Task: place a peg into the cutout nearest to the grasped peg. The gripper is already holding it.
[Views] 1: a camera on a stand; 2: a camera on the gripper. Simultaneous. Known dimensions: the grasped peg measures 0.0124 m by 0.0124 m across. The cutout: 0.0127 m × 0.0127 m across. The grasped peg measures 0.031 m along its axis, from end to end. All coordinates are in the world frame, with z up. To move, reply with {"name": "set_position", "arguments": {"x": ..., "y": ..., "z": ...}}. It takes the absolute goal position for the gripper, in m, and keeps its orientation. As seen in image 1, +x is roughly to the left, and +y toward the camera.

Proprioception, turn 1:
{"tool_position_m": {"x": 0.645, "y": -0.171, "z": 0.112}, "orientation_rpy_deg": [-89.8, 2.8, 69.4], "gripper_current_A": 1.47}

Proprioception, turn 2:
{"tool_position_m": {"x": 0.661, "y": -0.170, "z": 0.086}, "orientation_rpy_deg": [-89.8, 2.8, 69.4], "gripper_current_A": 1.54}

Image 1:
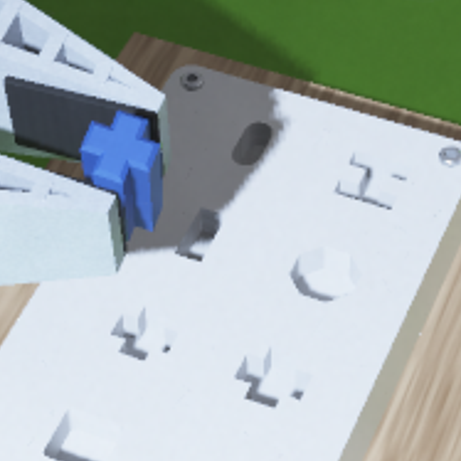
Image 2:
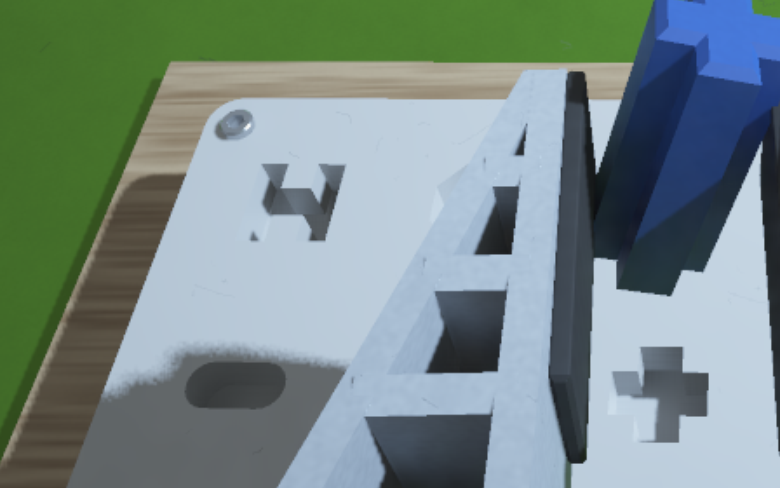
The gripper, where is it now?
{"x": 0.661, "y": -0.170, "z": 0.086}
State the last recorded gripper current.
1.54 A
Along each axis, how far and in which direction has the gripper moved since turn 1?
{"x": 0.016, "y": 0.001, "z": -0.026}
